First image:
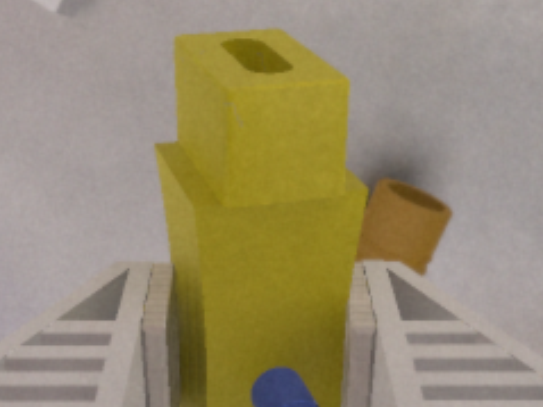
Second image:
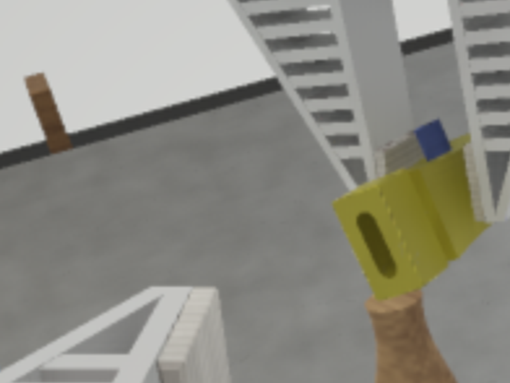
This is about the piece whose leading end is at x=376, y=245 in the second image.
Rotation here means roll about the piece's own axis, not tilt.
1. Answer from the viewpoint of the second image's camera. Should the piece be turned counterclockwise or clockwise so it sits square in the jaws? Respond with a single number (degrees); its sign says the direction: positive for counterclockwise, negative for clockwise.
-16

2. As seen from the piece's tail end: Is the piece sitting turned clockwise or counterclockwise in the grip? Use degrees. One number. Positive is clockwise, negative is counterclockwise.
16

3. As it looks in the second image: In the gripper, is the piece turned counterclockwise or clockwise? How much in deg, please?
counterclockwise, 16 degrees

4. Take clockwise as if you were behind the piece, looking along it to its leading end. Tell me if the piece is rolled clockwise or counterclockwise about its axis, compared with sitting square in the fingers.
clockwise

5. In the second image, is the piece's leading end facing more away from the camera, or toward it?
toward
